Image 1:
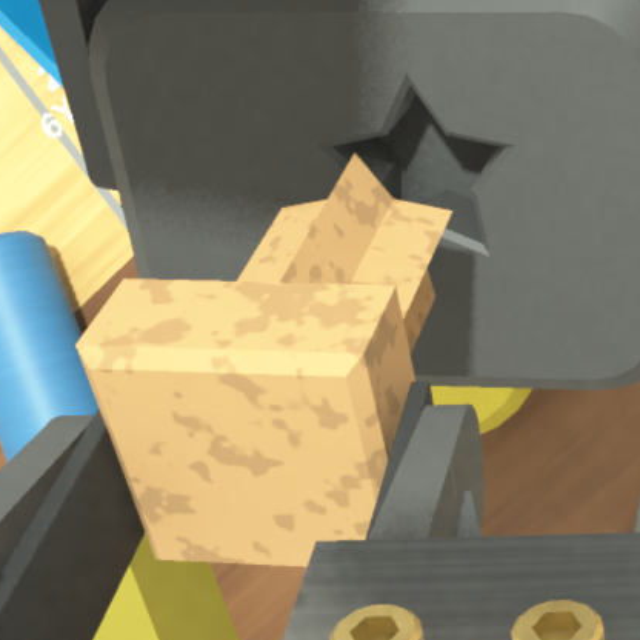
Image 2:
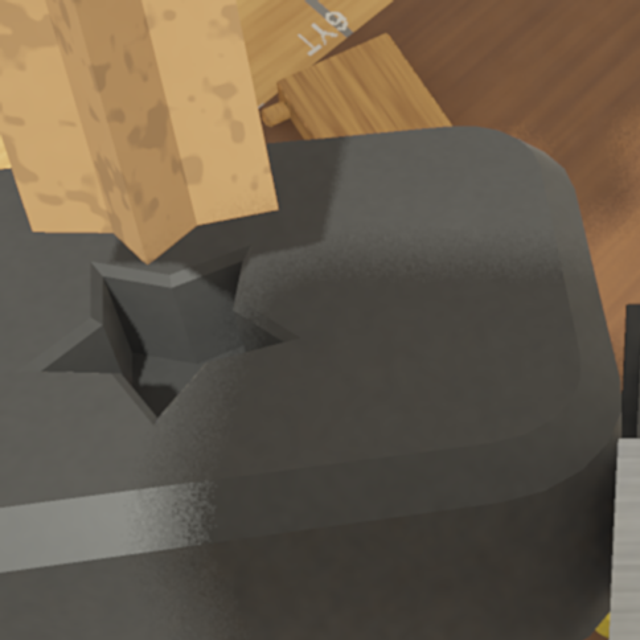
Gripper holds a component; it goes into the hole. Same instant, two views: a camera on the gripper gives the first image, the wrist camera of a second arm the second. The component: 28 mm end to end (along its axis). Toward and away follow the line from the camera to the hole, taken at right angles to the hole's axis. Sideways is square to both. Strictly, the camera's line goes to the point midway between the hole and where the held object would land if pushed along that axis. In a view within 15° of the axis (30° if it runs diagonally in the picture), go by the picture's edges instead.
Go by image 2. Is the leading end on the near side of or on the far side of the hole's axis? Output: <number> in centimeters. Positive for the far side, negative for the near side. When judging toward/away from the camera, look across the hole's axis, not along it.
+0.09

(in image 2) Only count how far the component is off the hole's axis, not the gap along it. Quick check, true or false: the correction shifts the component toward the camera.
True

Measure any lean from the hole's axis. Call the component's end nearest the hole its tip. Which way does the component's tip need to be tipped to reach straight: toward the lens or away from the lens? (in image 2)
Away from the lens, by 8°.

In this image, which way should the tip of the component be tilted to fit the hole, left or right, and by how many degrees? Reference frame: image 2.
Right, 3 degrees
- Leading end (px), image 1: (371, 233)
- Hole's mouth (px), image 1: (419, 176)
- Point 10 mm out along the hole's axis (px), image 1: (385, 225)
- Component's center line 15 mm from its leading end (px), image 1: (312, 348)
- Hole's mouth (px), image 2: (164, 324)
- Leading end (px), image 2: (161, 201)
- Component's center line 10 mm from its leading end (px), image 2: (118, 40)
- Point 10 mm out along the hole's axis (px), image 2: (119, 197)
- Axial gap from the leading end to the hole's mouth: 0.83 cm
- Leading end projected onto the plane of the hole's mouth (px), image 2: (195, 306)
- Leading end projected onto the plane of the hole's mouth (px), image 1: (401, 192)
